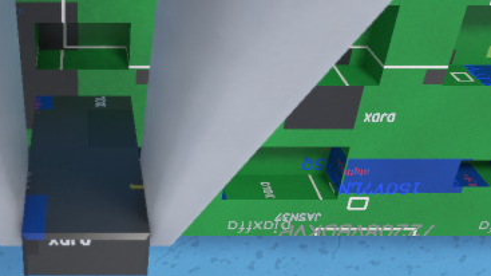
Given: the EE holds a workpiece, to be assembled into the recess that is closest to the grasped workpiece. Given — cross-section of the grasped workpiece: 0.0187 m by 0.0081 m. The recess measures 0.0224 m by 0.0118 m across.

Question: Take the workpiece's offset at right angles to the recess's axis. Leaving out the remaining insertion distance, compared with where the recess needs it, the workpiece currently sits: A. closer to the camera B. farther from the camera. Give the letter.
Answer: B
